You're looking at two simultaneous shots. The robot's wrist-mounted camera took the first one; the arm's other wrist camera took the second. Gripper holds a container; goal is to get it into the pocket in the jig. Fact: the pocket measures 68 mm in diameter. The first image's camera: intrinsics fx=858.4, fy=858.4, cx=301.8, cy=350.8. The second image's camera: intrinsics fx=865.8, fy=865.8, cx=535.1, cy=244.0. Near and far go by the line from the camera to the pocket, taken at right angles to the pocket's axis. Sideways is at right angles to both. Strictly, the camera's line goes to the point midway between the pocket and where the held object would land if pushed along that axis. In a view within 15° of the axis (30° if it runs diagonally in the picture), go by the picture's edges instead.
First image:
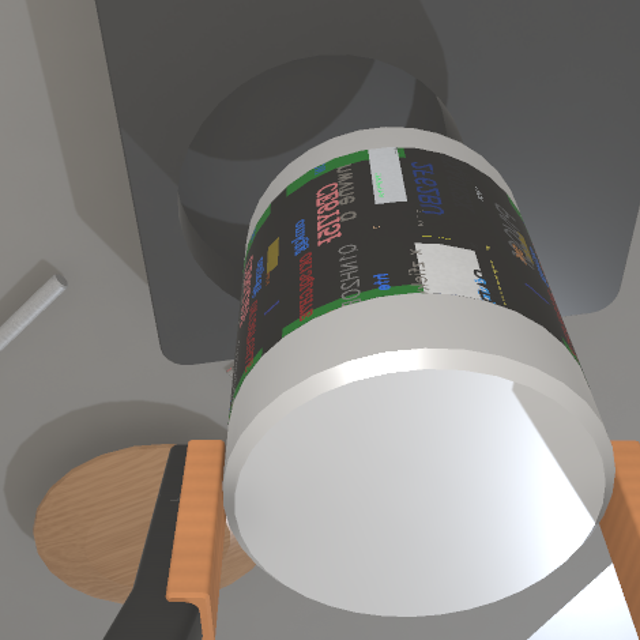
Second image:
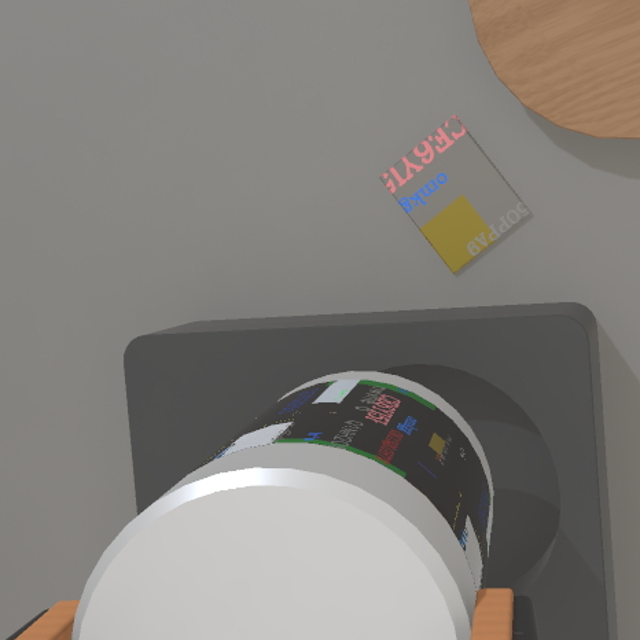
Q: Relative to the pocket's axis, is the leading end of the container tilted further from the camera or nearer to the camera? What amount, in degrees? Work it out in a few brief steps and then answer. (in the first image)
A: Leading end at [382, 251]
50 mm back along its center line: [403, 401]
If it were straight, that would be at [445, 401]
The difference has a component of 11.7 px nearer to the camera
At about 3.94 px/mm, that's 11.7 / 3.94 = 3.0 mm
Its rear end leans asin(3.0 / 50) = 3° that way, so its leading end points further from the camera
Final answer: 3 degrees further
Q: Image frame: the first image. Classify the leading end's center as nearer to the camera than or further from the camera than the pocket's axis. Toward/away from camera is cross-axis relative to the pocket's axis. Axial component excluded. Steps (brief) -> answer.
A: The first image: leading end at [382, 251], pocket at [324, 199]
The second image: leading end at [364, 497], pocket at [426, 497]
Let g be the gap along the axis, d the offset away from the first image's camera, and s the offset to the right in the first image
s ≈ 8.0 mm
In the first image it looks 15.2 mm out along the axis: 0.51 g + 0.86 d - 0.03 s = 15.2
In the second image it looks 8.9 mm out along the axis: 0.42 g - 0.46 d + 0.78 s = 8.9
Solving: g = 15.8 mm, d = 8.6 mm
Final answer: further
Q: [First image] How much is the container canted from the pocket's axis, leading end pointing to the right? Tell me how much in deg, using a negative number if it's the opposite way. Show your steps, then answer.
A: Leading end at [382, 251]
50 mm back along its center line: [403, 401]
If it were straight, that would be at [445, 401]
The difference has a component of 40.0 px to the left
At about 5.63 px/mm, that's 40.0 / 5.63 = 7.1 mm
Its rear end leans asin(7.1 / 50) = 8° that way, so its leading end points to the right
Final answer: 8
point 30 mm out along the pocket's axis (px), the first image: [350, 271]
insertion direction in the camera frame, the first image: [-0.15, -0.62, 0.77]
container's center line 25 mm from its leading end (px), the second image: [341, 539]
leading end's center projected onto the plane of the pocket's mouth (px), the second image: [385, 476]
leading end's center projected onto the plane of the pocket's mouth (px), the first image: [367, 216]
